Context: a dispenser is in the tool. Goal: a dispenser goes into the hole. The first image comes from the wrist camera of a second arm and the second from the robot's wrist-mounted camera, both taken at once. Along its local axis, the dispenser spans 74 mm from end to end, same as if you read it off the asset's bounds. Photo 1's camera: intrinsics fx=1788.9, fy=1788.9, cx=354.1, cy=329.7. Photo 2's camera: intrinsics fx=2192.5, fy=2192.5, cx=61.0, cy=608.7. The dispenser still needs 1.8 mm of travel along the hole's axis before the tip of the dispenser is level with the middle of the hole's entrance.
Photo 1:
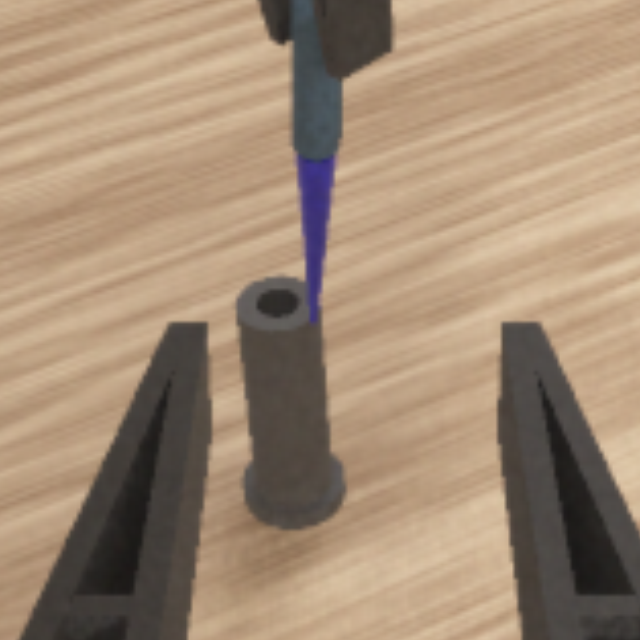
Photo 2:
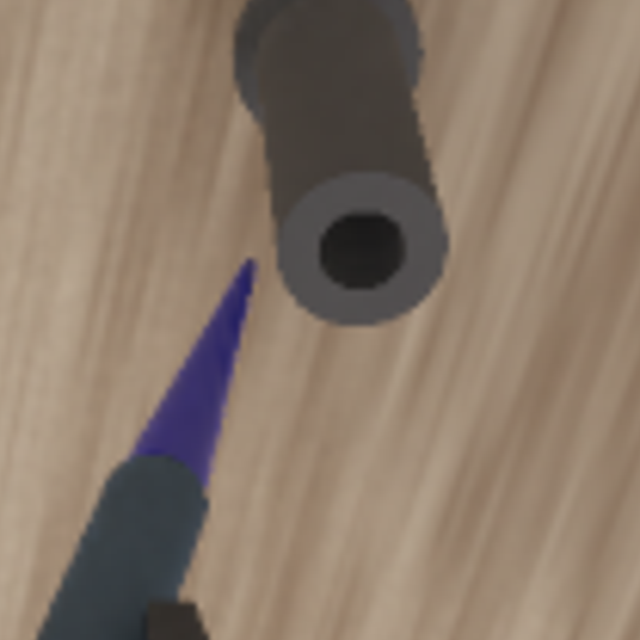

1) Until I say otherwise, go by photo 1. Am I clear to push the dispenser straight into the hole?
Not yet. Swing the dispenser's rear end 3° left and 11° to the far side, pivoting on its tip. Move the dispenser 5 mm left and 7 mm to the far side. Then guide it straight in.
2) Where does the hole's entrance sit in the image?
(277, 303)
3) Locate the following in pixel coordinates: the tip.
(314, 320)
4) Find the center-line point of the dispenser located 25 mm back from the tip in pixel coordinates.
(315, 208)
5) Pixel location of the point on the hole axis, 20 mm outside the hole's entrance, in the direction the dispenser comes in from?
(268, 197)
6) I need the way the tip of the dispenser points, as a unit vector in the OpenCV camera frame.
[-0.03, 0.61, 0.79]
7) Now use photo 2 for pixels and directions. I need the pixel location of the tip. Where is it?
(249, 265)
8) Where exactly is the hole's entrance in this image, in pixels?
(362, 251)
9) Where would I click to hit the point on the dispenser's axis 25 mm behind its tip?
(192, 408)
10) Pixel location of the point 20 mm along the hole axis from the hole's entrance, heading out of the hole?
(386, 382)
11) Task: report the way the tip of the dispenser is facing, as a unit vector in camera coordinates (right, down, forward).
[0.22, -0.51, 0.83]
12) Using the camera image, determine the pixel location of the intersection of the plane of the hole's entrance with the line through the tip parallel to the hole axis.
(248, 254)
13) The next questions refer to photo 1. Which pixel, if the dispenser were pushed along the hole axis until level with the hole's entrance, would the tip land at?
(314, 329)
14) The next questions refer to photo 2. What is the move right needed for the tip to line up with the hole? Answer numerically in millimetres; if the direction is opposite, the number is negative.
8
